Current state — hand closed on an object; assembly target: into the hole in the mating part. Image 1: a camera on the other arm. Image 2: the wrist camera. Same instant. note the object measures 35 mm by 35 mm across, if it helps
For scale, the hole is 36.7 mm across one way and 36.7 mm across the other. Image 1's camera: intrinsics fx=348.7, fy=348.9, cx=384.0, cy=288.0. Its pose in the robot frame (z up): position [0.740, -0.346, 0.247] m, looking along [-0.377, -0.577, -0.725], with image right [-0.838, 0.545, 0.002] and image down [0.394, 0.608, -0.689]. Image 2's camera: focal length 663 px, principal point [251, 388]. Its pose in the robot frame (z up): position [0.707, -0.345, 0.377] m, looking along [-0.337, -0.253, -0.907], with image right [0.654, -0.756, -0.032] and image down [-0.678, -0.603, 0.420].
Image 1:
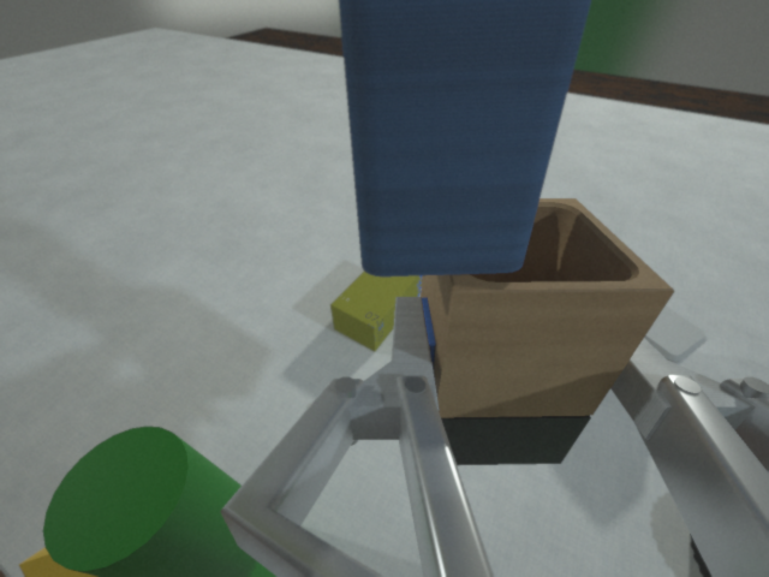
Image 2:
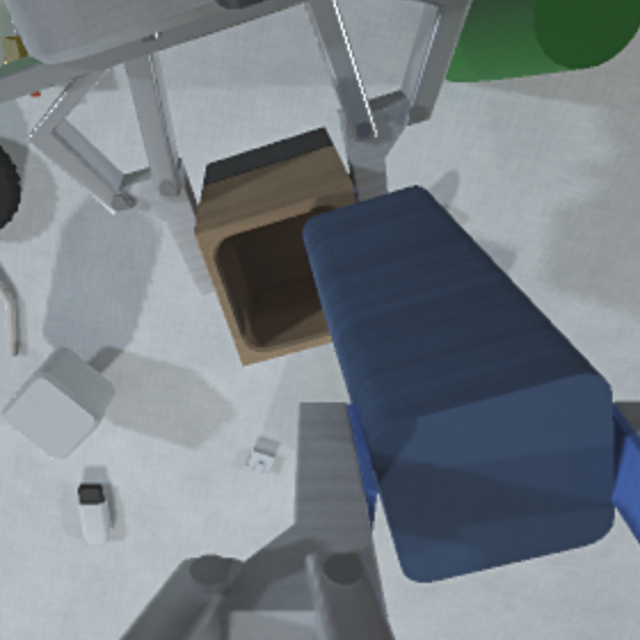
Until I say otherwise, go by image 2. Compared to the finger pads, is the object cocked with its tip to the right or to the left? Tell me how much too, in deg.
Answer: left, 3°

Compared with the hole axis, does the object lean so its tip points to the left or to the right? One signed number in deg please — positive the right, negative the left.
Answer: -2

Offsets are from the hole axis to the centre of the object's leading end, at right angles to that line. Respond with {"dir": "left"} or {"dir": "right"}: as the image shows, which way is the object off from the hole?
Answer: {"dir": "right"}

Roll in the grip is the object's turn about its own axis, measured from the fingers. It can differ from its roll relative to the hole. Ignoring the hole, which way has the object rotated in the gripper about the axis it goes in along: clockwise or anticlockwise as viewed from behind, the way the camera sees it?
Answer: anticlockwise

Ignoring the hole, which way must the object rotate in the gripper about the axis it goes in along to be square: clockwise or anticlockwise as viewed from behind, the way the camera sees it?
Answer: clockwise
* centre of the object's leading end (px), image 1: [434, 233]
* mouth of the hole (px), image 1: [528, 235]
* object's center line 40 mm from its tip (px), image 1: [447, 31]
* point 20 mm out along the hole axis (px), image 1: [551, 152]
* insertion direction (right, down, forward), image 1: [0.00, 0.79, 0.62]
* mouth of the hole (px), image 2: [293, 283]
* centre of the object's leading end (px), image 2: [375, 260]
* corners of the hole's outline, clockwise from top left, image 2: [211, 242], [342, 203], [370, 321], [251, 353]
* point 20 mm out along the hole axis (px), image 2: [298, 315]
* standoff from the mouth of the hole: 1 mm
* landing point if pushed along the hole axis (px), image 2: [375, 259]
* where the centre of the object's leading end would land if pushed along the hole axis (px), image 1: [433, 235]
